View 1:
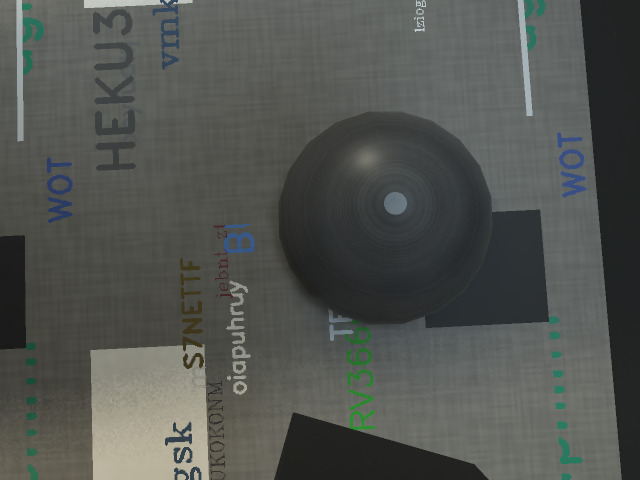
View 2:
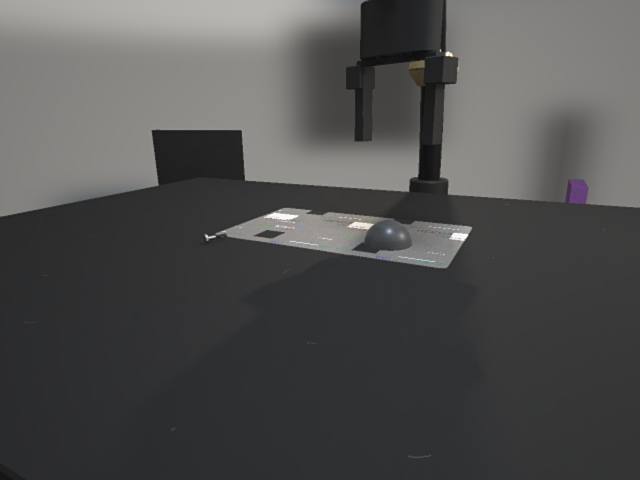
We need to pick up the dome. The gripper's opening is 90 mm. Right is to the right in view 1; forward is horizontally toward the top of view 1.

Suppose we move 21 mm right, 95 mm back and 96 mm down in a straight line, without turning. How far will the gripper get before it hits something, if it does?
All the way
